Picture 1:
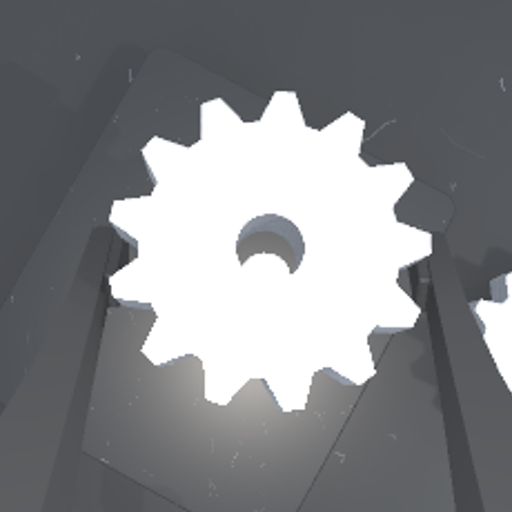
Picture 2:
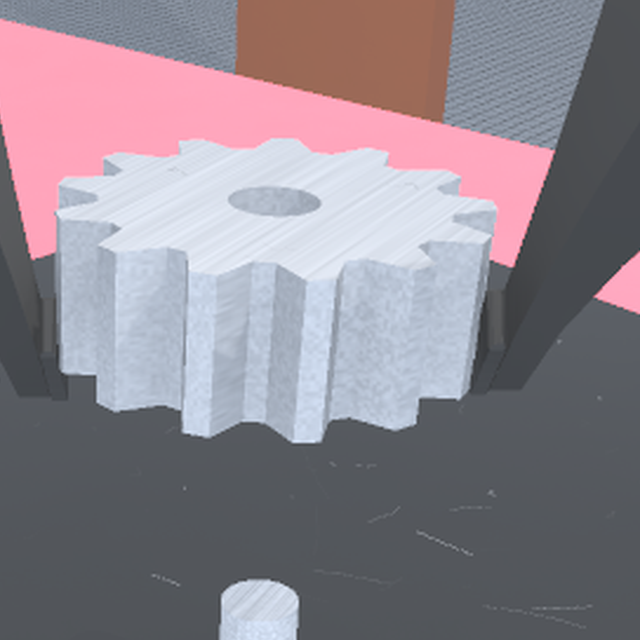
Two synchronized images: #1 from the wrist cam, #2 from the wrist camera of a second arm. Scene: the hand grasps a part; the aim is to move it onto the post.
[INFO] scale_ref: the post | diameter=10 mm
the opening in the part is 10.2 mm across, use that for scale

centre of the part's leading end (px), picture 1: (264, 261)
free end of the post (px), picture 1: (265, 278)
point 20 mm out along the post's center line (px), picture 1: (267, 269)
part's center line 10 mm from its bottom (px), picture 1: (267, 253)
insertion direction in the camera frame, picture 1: [-0.01, 0.26, 0.97]
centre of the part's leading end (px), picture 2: (264, 351)
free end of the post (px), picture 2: (259, 600)
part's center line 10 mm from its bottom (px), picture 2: (270, 265)
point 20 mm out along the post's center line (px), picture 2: (265, 460)
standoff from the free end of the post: 0.0340 m
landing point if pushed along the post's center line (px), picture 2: (254, 599)
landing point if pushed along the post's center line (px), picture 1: (261, 277)
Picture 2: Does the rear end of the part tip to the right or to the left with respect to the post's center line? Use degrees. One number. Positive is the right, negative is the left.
2
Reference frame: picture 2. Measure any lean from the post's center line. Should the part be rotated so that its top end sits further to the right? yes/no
no
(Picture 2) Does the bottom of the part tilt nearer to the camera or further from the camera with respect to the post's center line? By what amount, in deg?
nearer, 2 deg
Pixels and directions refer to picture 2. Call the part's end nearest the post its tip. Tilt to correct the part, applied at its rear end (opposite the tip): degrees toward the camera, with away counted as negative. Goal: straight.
2°
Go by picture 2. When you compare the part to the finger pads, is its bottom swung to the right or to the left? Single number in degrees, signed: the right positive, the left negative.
-3
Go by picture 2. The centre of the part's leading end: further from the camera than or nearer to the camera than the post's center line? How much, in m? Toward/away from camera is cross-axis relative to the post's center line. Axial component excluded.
further, 0.0001 m
